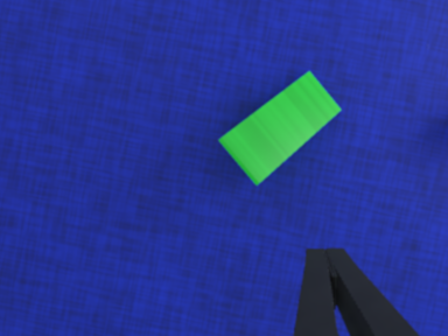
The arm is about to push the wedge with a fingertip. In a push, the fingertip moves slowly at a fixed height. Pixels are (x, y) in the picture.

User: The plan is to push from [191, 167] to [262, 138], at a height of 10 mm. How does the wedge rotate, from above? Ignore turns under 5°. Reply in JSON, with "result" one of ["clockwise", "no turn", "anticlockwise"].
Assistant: {"result": "no turn"}
